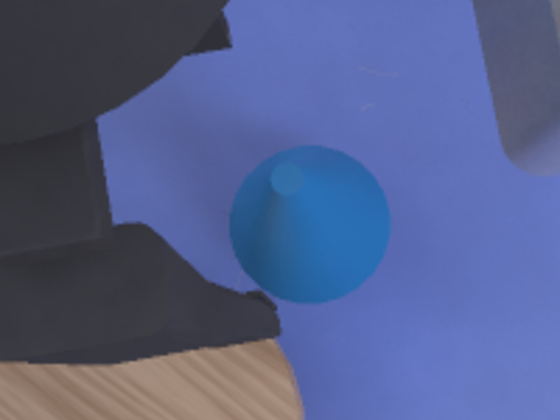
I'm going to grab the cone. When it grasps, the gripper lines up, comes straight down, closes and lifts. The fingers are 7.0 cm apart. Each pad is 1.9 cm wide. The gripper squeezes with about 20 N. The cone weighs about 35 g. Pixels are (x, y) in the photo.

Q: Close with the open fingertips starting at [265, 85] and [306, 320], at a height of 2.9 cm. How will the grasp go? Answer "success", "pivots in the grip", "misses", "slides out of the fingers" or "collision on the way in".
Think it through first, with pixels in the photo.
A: Way in: clear.
The fingers overlap it by 1.8 cm from their tips.
Width at the pads: 2.4 cm
Once gripped, the pads press on it about 25° from head-on.
Weight: about 35 g
Center of mass: [304, 212], 0.3 cm horizontally from the middle of where it's gripped
The pads can hold that.
Answer: success
